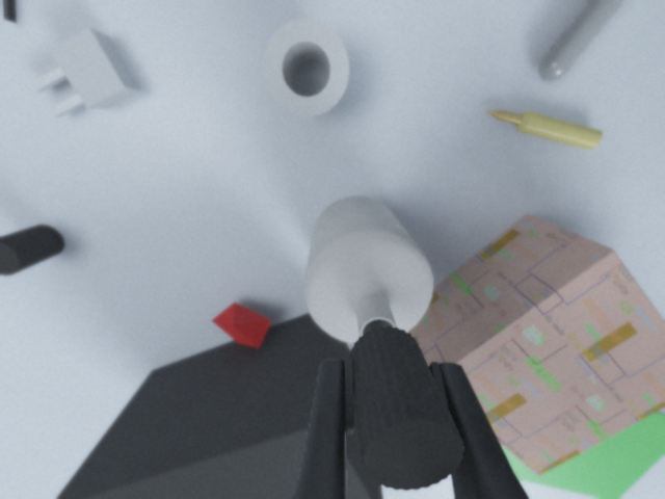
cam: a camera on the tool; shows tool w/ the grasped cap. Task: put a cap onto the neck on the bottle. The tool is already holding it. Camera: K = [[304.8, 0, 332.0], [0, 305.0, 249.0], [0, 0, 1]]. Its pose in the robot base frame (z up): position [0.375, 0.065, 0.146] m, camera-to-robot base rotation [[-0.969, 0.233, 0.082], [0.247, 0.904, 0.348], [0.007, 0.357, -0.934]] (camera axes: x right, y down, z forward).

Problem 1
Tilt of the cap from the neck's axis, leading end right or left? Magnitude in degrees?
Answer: left, 1°

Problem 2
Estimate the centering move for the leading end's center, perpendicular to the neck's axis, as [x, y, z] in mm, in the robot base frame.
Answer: [0.2, 0.8, 0.0]

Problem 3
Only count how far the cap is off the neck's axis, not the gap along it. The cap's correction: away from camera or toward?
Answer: Away from the camera.

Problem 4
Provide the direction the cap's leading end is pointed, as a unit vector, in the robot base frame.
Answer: [0.03, -0.01, -1.00]

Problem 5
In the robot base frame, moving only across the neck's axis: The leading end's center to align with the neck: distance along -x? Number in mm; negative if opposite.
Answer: -0.2
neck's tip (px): (378, 332)
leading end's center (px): (384, 356)
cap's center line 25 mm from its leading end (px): (409, 442)
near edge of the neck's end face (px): (374, 316)
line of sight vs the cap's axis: 42°
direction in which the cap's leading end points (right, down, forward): [-0.03, -0.36, 0.93]
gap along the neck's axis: 11.5 mm
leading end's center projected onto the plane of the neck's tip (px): (378, 330)
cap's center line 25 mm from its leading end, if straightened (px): (405, 442)
